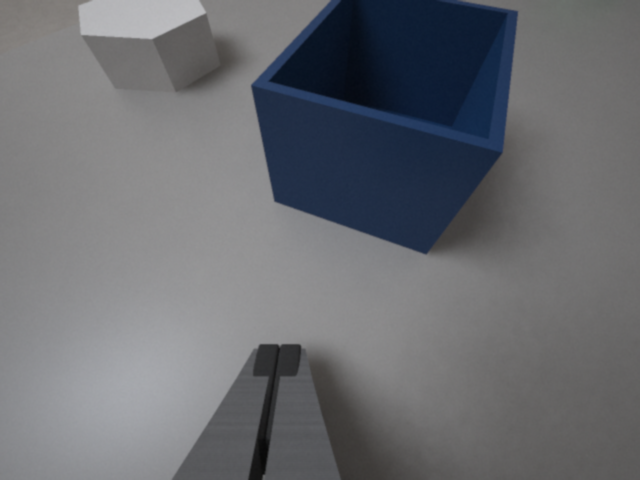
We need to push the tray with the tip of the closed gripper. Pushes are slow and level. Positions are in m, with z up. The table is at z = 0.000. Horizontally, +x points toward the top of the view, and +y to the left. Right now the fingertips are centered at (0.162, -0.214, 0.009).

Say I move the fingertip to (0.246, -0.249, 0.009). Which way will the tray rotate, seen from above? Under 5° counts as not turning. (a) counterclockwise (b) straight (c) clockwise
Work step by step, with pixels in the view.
The push goes from (281, 360) to (364, 175).
In the view, it goes mostly up.
The center of mass is at (384, 123). Projected to the push's height, it's at (377, 149).
The push's line passes through the center of mass.
Pushing up, through the center of mass, slides it with almost no turn.
Answer: b
